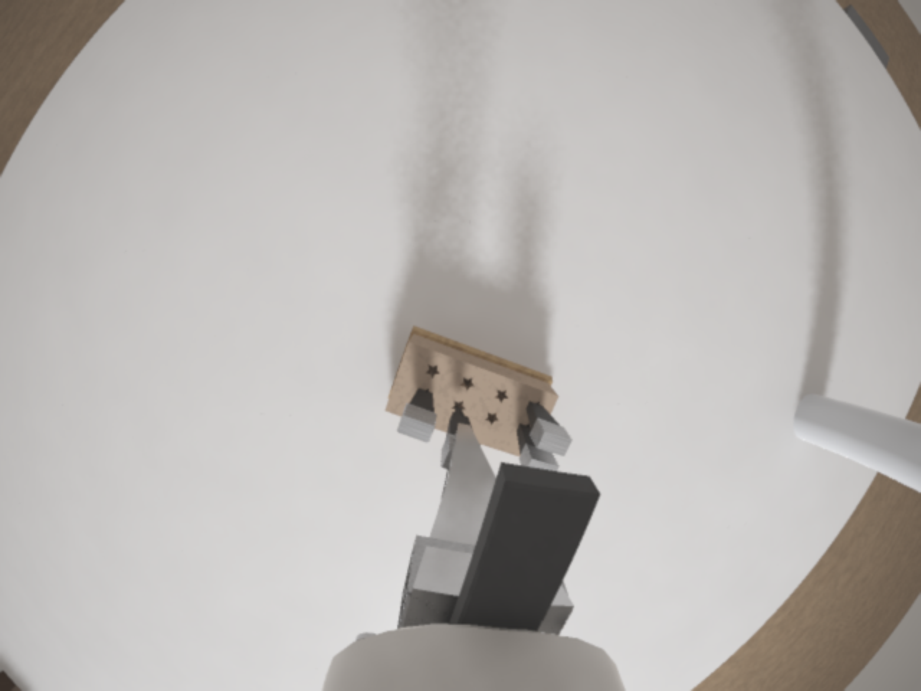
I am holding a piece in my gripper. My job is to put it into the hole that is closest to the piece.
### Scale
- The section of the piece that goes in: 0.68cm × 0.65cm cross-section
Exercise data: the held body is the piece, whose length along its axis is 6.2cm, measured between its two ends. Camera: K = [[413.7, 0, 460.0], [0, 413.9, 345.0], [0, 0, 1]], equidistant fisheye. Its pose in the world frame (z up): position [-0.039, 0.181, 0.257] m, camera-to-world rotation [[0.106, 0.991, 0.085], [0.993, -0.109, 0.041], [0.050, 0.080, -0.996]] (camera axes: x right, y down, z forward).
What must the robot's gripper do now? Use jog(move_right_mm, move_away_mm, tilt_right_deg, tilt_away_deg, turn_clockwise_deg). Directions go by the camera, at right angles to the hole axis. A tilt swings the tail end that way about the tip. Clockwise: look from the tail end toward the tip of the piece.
jog(0.1, -0.2, -1, -1, 0)

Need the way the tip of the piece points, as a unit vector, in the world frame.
[-0.11, 0.04, -0.99]

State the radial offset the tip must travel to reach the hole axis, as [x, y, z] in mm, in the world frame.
[-0.2, 0.1, 0.0]

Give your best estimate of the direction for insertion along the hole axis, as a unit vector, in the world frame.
[-0.10, 0.05, -0.99]
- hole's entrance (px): (458, 406)
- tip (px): (458, 411)
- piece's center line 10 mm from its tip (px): (458, 418)
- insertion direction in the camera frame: [-0.01, -0.19, 0.98]
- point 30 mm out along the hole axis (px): (458, 426)
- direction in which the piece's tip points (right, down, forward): [-0.03, -0.20, 0.98]
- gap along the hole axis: 8.2 mm
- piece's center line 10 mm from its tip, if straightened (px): (458, 418)
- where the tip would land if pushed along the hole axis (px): (458, 406)
